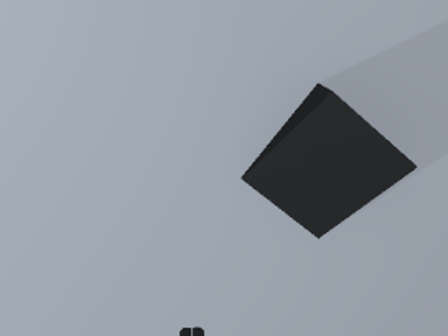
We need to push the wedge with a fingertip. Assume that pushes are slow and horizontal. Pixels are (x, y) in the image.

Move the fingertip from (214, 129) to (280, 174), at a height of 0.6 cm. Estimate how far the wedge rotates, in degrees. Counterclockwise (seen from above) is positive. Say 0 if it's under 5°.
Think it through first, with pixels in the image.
In the image, it goes mostly right.
The center of mass is at (333, 157).
The push's line passes below the center of mass.
Pushing right, below the center of mass, turns it counterclockwise.
Answer: 17
